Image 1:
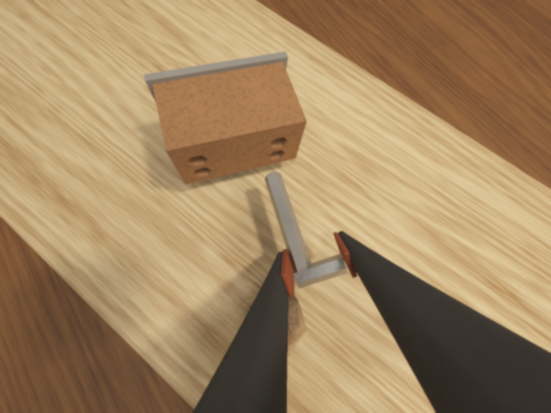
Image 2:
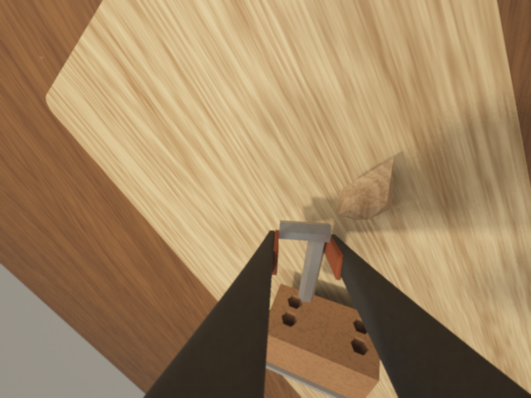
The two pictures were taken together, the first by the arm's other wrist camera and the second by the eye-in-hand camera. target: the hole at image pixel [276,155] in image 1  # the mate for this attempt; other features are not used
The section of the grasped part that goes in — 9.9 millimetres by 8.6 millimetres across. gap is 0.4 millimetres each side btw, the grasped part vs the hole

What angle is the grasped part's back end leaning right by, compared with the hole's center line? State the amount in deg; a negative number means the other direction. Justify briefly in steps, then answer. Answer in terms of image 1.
Tip at (272, 175)
50 mm back along its center line: (300, 260)
If it were straight, that would be at (300, 260)
The difference has a component of 0.0 px left
At about 1.96 px/mm, that's 0.0 / 1.96 = 0.0 mm
Its back end leans asin(0.0 / 50) = 0° that way
So: 0

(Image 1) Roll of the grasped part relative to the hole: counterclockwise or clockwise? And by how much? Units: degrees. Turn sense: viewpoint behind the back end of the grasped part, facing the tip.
17 degrees counterclockwise

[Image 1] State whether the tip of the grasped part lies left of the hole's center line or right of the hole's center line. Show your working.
Tip at (272, 175), hole at (276, 155)
Gap along the axis ≈ 12.4 mm
Pushed straight in, it lands at (265, 156)
Its miss has a component of 10.5 px left
Scale that way ≈ 1.71 px/mm
Offset = 10.5 / 1.71 = 6.1 mm
So: Left

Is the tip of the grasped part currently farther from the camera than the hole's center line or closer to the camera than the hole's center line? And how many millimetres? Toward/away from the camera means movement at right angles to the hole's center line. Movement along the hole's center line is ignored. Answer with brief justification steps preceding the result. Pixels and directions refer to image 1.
Image 1: tip at (272, 175), hole at (276, 155)
Image 2: tip at (305, 296), hole at (294, 301)
Let g be the gap along the axis, d the offset away from image 1's camera, and s the offset to the right in image 1
s ≈ -6.1 mm
In image 1 it looks 9.7 mm out along the axis: 0.89 g + 0.46 d + 0.01 s = 9.7
In image 2 it looks 4.7 mm out along the axis: 0.52 g + 0.85 d - 0.08 s = 4.7
Solving: g = 12.3 mm, d = -2.6 mm
So: 2.6 mm closer

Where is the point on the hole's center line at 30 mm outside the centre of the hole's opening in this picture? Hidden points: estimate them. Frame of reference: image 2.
(299, 274)

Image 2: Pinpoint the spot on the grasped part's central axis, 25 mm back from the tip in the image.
(311, 272)

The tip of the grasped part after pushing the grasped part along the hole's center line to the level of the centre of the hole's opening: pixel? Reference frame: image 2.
(303, 306)
